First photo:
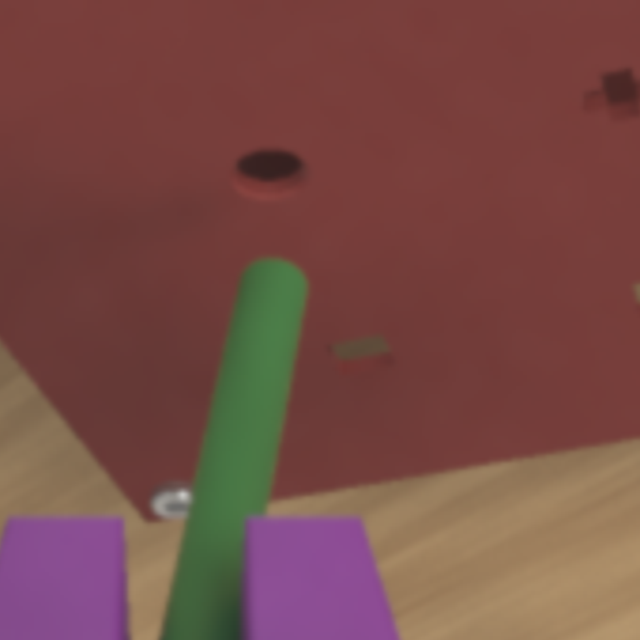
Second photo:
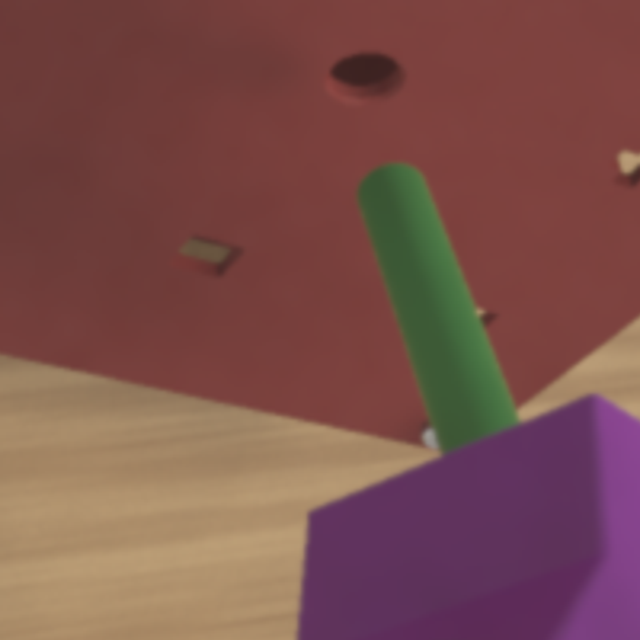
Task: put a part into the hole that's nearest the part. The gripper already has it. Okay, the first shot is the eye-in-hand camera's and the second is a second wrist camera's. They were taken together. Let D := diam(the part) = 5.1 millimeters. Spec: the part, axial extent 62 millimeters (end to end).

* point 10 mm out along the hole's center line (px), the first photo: (273,280)
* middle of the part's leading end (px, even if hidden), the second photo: (389,187)
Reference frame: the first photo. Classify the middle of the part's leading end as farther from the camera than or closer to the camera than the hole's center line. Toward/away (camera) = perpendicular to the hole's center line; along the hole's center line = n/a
closer
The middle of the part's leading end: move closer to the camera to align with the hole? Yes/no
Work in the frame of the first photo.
no
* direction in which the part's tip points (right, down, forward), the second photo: [-0.13, -0.51, 0.85]
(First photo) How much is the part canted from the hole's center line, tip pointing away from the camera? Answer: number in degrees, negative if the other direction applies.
17
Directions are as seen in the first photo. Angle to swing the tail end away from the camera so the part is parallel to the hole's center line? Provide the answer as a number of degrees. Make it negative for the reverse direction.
17
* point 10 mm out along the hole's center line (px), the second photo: (377,183)
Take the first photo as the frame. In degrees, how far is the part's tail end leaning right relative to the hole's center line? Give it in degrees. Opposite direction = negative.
-8
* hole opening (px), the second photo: (365,79)
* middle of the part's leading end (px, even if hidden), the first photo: (274,281)
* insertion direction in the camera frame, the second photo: [-0.03, -0.75, 0.66]
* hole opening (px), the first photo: (269,175)
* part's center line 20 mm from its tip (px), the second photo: (458,377)
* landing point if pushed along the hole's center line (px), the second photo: (375,73)
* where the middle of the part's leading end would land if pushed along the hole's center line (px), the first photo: (270,167)
